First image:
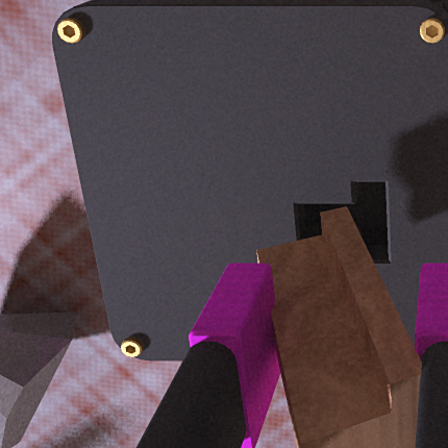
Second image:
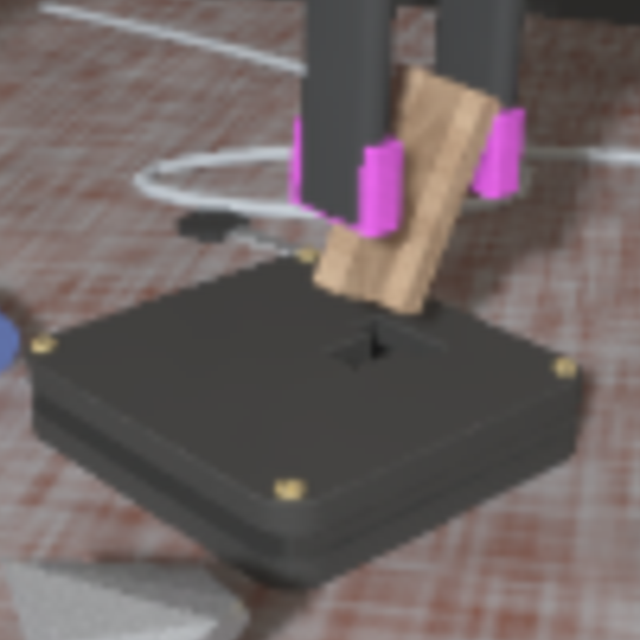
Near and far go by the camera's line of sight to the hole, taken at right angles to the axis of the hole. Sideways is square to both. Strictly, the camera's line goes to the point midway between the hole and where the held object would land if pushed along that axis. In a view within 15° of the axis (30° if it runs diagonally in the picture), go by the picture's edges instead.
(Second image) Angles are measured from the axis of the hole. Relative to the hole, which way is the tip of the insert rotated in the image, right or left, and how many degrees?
Left, 19 degrees

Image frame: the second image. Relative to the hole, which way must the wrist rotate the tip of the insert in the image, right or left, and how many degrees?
Right, 19 degrees

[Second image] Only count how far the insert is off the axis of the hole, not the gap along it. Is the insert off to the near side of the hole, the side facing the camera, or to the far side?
near

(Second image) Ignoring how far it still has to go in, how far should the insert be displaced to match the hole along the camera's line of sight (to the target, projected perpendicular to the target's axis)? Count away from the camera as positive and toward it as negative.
+3.7 mm

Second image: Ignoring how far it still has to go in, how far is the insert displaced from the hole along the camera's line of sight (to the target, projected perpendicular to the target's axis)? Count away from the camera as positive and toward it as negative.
-3.7 mm

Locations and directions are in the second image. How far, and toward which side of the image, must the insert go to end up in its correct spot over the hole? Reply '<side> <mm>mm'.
right 4.5mm

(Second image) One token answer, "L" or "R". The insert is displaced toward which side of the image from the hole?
L

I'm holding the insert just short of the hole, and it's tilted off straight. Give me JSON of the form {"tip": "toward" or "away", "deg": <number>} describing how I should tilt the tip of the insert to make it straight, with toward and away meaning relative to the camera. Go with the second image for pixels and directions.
{"tip": "away", "deg": 14}
